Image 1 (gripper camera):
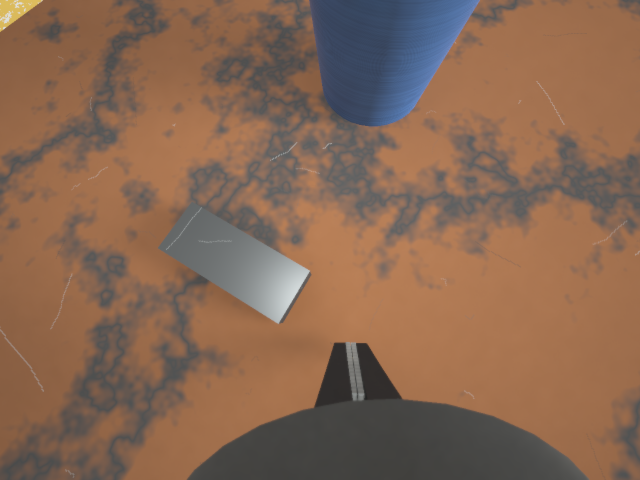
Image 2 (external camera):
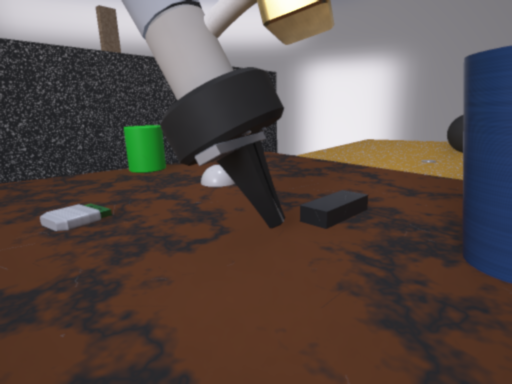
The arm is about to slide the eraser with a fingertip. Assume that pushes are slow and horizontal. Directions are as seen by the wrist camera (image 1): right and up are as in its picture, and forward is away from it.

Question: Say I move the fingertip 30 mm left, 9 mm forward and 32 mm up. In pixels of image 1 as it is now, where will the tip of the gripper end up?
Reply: (275, 267)

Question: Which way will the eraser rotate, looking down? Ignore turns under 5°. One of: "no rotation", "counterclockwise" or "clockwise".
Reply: counterclockwise

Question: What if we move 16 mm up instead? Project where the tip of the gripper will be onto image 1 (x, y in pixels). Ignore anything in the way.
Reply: (350, 310)

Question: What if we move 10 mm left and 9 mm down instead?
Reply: (323, 374)

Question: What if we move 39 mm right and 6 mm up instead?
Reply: (450, 335)
